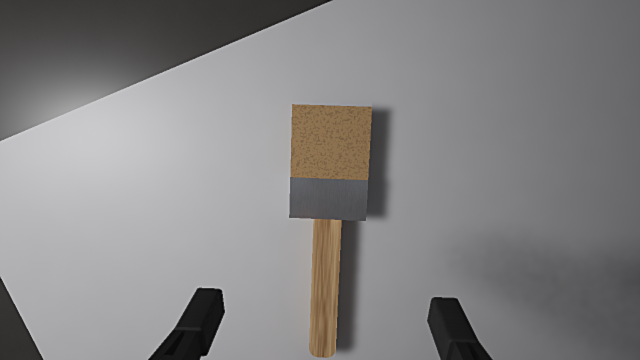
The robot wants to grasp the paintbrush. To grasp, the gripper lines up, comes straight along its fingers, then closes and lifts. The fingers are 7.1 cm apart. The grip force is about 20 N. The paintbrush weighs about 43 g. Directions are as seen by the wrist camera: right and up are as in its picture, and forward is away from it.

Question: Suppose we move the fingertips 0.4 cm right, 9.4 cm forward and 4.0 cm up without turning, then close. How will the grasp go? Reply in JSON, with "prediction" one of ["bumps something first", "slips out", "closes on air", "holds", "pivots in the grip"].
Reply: {"prediction": "holds"}

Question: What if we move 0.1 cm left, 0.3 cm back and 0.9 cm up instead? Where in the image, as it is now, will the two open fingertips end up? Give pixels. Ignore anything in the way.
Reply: (218, 276) and (428, 284)

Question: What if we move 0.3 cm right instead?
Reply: (231, 300) and (436, 309)

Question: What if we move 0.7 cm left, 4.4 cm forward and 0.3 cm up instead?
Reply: (236, 260) and (382, 265)

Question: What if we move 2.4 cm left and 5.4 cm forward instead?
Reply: (209, 261) and (345, 266)
